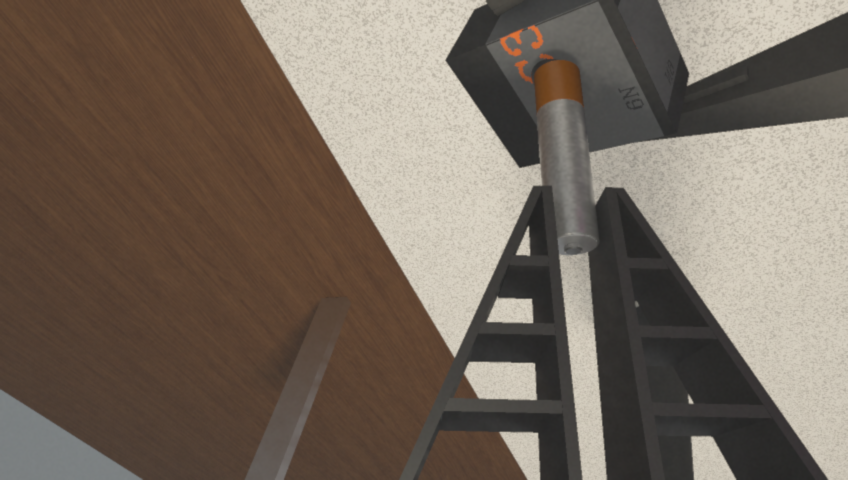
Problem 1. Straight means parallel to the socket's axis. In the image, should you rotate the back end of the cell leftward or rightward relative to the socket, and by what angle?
Leftward, 21°
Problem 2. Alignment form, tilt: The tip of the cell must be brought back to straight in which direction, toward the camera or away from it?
The tip must be brought back 7° away from the camera.
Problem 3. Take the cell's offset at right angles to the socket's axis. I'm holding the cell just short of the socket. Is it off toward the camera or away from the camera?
It's off toward the camera.
